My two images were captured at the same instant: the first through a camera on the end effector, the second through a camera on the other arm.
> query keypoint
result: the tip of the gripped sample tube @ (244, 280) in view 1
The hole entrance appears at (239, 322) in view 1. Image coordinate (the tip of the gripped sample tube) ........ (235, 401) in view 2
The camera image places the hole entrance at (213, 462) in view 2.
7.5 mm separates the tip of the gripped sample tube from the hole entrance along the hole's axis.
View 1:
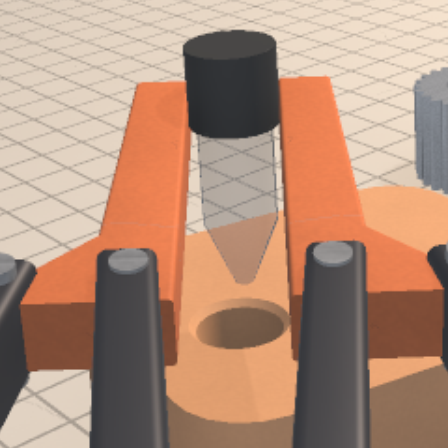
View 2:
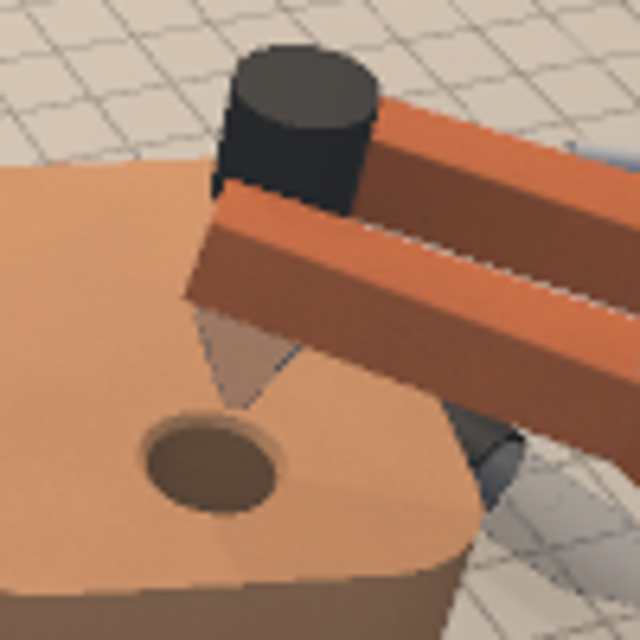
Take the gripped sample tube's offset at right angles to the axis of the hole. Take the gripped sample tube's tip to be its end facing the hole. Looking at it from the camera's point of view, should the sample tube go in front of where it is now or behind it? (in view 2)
front

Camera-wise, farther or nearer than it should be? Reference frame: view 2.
Farther
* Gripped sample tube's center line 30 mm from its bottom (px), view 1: (232, 92)
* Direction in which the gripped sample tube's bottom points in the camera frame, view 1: [0.05, 0.95, 0.30]
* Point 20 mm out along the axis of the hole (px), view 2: (247, 309)
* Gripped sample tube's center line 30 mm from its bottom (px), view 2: (291, 153)
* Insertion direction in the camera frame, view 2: [-0.03, 0.69, 0.72]
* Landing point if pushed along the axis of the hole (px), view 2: (222, 456)
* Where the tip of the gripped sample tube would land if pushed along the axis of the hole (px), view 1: (247, 324)
